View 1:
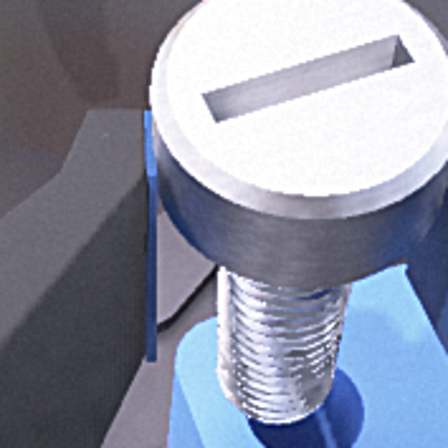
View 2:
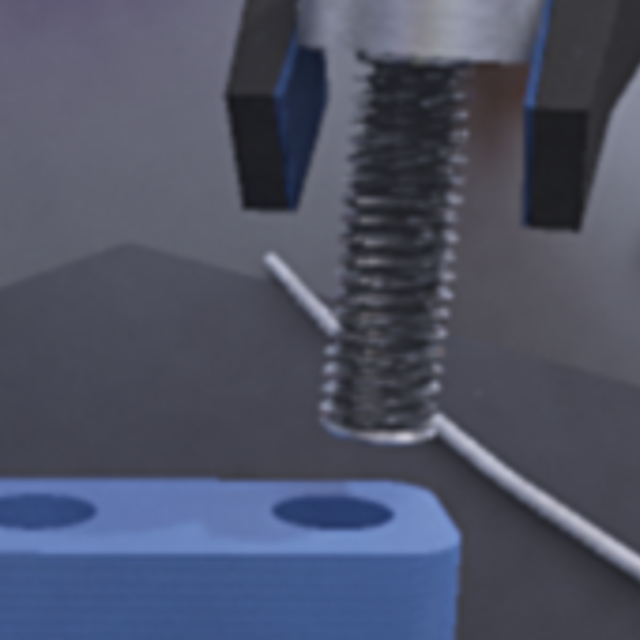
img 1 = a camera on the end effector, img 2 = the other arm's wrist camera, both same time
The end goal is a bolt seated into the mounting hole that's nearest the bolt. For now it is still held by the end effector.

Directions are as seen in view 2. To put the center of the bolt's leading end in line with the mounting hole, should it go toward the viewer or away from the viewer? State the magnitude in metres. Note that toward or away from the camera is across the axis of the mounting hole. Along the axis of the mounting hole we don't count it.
away, 0.0005 m
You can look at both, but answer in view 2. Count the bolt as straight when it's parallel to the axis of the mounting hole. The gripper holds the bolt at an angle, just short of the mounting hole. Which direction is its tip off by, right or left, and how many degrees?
Left, 3 degrees
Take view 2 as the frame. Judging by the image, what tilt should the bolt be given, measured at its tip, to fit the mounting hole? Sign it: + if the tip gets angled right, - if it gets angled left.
3°
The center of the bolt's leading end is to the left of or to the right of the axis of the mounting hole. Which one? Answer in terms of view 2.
right
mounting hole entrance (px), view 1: (304, 408)
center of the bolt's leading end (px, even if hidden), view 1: (274, 372)
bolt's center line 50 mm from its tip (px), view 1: (298, 162)
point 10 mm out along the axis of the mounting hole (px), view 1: (313, 376)
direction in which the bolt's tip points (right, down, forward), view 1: [0.05, 0.57, 0.82]
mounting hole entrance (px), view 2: (332, 512)
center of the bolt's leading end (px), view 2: (376, 430)
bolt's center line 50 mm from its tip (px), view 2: (415, 51)
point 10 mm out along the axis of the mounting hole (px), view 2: (335, 442)
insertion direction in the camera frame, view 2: [-0.02, 0.97, 0.26]
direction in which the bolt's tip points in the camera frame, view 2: [-0.07, 0.96, 0.26]
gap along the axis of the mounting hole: 0.0120 m
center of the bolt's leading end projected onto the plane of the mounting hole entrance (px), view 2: (372, 515)
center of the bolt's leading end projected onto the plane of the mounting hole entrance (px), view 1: (266, 410)
